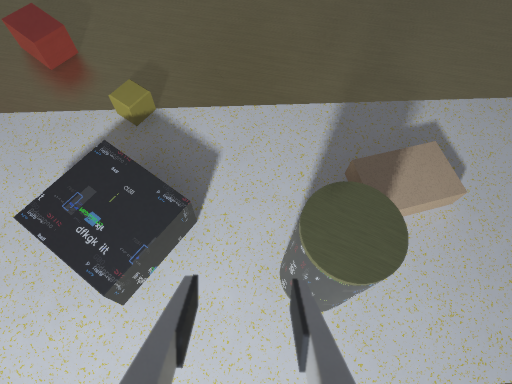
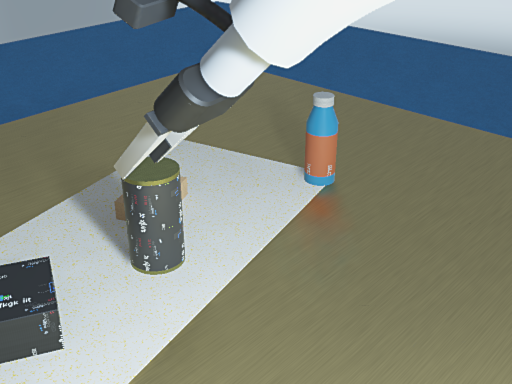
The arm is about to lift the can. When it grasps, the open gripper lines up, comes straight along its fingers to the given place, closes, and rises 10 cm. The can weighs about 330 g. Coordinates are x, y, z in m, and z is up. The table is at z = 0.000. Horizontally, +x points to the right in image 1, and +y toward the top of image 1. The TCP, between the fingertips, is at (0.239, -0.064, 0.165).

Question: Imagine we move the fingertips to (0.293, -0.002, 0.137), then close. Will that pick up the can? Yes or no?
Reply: No
